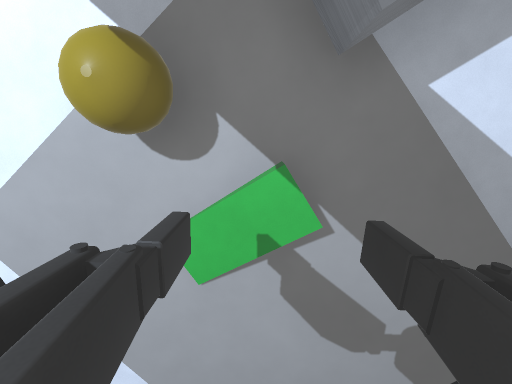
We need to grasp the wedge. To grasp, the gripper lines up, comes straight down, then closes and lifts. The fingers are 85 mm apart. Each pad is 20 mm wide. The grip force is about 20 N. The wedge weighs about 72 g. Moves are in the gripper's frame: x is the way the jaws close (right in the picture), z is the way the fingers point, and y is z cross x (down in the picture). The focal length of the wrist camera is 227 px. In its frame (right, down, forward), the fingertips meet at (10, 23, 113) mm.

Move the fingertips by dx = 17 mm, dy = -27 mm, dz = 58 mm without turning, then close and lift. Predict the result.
It slips out as the fingers close.

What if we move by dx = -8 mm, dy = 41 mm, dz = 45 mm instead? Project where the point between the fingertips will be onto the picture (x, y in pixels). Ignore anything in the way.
(257, 262)

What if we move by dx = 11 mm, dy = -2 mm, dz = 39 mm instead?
(289, 210)

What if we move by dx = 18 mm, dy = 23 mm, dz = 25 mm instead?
(300, 255)

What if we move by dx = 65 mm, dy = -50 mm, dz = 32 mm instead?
(390, 139)

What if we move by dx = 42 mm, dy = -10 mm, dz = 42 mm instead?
(336, 200)

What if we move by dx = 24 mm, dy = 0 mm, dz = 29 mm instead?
(312, 219)

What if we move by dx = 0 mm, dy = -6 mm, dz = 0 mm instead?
(277, 225)

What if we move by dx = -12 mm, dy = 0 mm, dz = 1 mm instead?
(252, 235)
